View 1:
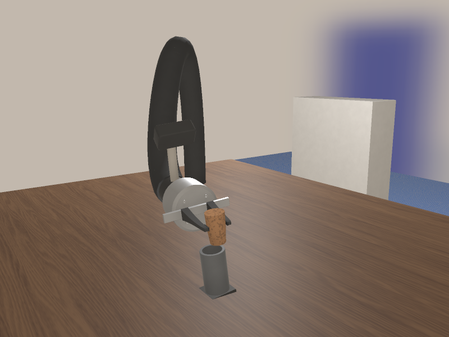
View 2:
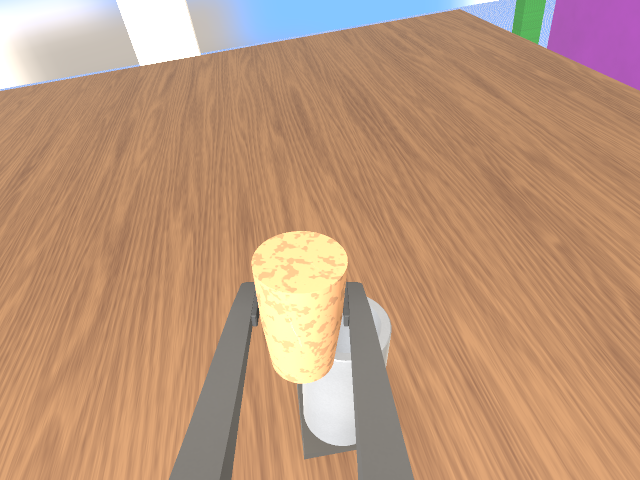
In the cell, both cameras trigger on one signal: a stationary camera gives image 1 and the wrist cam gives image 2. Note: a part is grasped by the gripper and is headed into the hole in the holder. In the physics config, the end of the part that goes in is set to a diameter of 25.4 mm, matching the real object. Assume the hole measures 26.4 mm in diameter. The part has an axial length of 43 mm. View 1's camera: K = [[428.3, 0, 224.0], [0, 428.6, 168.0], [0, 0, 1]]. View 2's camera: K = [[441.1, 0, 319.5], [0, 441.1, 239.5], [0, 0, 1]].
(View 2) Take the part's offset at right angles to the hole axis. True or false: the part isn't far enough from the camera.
True

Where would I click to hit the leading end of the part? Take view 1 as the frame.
x=218, y=242

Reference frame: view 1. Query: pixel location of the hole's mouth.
x=212, y=249

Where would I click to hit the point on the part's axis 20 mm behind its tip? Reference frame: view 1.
x=216, y=228

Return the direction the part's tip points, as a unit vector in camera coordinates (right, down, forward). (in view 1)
[0.11, 0.95, 0.28]

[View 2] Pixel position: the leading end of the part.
x=303, y=356

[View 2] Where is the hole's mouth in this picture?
x=345, y=323

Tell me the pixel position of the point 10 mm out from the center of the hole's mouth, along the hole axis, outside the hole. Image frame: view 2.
x=346, y=304

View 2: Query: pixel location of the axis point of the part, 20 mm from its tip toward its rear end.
x=301, y=316

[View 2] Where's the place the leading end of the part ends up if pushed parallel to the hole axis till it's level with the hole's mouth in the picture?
x=303, y=356

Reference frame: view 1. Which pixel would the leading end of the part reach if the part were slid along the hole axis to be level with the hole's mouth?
x=218, y=242
